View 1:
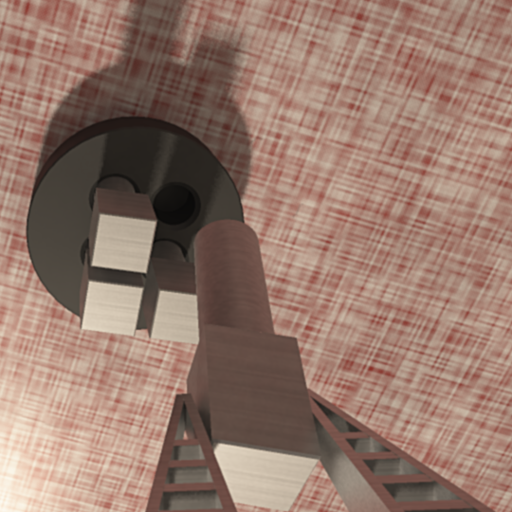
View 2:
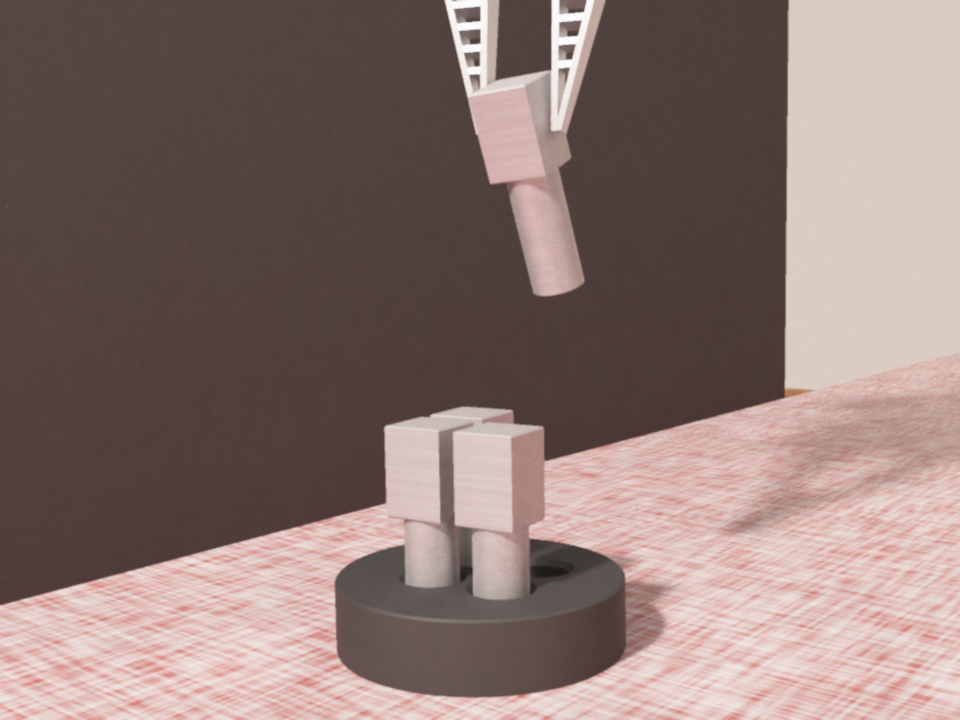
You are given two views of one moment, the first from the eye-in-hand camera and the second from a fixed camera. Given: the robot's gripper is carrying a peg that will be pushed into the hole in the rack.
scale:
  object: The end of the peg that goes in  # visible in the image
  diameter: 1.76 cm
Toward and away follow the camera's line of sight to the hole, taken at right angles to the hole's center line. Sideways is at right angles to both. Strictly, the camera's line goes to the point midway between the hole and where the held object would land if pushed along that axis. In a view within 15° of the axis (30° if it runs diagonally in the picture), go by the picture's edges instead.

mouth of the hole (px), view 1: [174, 206]
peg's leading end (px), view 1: [226, 244]
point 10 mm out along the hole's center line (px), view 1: [178, 214]
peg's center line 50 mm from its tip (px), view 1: [243, 395]
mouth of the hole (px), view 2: [541, 567]
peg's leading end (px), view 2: [558, 285]
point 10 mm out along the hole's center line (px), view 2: [540, 537]
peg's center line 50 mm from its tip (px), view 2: [523, 141]
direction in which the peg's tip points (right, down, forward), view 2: [0.25, 0.90, 0.35]
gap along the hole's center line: 91.7 mm
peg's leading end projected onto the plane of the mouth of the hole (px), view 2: [561, 551]
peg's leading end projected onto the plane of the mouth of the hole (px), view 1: [176, 159]

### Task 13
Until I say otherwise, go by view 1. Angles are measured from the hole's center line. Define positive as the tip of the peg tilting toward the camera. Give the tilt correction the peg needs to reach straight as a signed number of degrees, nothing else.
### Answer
-14

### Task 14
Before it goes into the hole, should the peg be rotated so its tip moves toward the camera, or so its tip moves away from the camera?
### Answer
It should be rotated so its tip moves away from the camera.

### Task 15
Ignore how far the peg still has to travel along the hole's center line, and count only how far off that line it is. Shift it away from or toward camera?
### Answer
Away

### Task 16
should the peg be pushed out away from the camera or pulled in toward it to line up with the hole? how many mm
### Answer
pushed out away from the camera, 18.3 mm

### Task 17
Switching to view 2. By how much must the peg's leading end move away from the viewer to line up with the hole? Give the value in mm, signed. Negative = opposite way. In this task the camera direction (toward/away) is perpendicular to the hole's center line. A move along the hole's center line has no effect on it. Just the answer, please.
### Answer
-19.4
